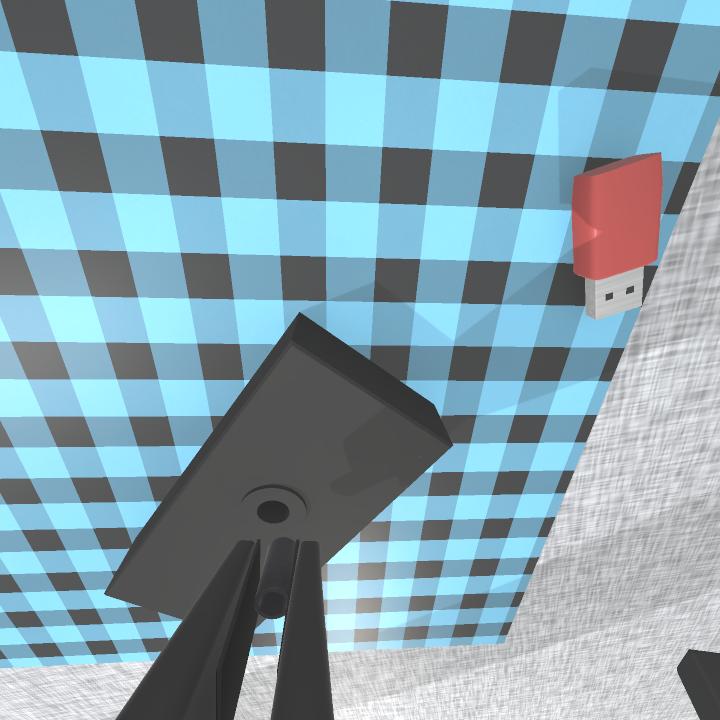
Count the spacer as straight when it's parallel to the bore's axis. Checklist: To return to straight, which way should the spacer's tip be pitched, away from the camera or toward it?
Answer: The tip should be pitched 17° toward the camera.
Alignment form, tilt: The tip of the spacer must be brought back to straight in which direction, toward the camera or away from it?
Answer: The tip must be brought back 17° toward the camera.
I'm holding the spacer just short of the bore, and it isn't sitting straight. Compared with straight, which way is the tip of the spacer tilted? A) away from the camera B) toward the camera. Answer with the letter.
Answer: A
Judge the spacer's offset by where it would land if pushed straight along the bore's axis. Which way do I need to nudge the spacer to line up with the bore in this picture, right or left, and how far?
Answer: Left, 4.2 mm
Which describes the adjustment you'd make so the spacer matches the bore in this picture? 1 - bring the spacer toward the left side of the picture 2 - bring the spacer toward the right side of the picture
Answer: 1
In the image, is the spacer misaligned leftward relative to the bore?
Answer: No
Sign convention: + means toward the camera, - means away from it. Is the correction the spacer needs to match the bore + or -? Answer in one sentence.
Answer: The correction is -.
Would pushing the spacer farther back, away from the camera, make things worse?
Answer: No
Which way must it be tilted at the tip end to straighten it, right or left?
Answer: left
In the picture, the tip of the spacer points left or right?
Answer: right
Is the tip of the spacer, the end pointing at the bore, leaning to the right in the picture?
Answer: Yes
